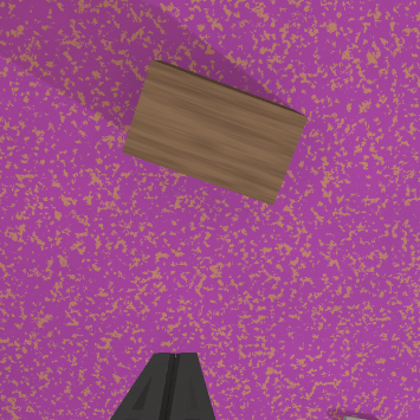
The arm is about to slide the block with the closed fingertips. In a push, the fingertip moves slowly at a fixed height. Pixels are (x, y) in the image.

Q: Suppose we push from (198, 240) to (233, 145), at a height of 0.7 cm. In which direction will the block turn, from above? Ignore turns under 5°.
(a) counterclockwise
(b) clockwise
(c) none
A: a
